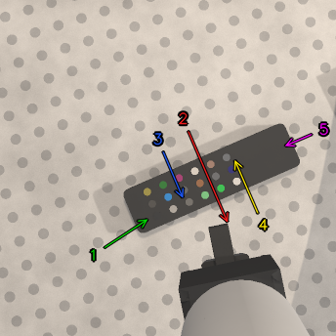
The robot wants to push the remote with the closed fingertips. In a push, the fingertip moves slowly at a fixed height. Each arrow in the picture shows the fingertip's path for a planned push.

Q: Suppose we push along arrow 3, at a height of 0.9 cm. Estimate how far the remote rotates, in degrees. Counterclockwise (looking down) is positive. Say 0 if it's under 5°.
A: 23

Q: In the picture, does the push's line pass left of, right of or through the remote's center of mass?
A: Left of it

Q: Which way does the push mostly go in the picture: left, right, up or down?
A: down

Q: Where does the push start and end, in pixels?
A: From (163, 151) to (182, 196)
